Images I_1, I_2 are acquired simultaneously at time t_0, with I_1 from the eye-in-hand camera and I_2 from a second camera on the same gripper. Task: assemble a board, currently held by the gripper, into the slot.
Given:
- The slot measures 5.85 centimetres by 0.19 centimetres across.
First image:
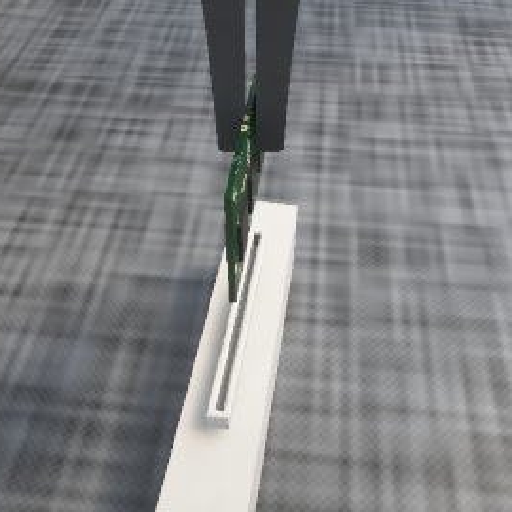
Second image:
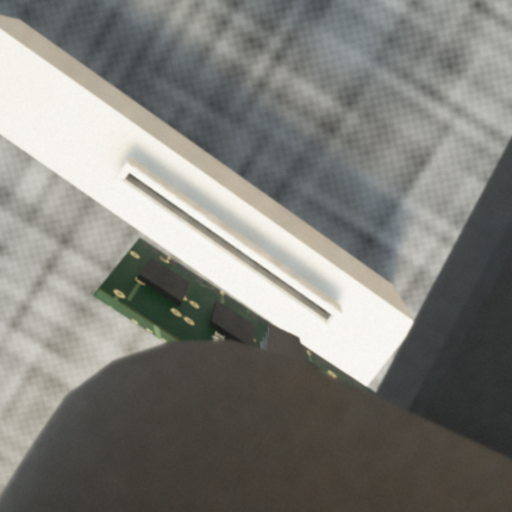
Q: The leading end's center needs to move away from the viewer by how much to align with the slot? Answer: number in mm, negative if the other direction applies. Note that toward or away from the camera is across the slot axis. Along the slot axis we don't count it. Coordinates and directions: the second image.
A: -6.6
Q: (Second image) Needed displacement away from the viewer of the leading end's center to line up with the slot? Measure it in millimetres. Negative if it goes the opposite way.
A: -6.6
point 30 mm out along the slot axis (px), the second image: [221, 285]
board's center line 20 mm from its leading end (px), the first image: [250, 148]
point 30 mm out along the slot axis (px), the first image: [237, 239]
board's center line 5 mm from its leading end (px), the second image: [263, 331]
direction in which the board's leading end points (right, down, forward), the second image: [0.01, -0.13, 0.99]
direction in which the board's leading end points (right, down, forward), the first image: [0.01, 0.69, 0.72]
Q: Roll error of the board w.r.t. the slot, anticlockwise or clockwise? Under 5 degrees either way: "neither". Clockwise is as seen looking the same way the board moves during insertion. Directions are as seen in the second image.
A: neither
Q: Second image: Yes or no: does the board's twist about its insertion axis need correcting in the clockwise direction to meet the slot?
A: Yes
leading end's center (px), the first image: [251, 208]
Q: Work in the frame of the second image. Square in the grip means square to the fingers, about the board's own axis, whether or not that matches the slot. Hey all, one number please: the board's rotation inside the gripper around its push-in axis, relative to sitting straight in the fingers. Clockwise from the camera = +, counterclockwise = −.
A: 8°
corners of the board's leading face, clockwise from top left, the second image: [143, 239], [384, 397], [379, 403], [139, 246]
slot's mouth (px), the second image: [229, 247]
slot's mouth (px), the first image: [240, 310]
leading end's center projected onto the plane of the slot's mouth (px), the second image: [264, 279]
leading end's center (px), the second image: [263, 322]
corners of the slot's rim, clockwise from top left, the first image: [253, 233], [259, 234], [223, 408], [215, 406]
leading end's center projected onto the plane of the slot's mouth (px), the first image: [251, 280]
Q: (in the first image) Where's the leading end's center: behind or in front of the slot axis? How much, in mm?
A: behind, 10.5 mm
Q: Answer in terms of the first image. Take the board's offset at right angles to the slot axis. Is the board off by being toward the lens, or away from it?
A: Away from the lens, 10.5 mm.
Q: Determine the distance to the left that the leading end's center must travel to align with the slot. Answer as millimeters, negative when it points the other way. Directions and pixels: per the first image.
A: 3.4
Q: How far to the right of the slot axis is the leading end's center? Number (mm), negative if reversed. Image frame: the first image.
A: 3.4
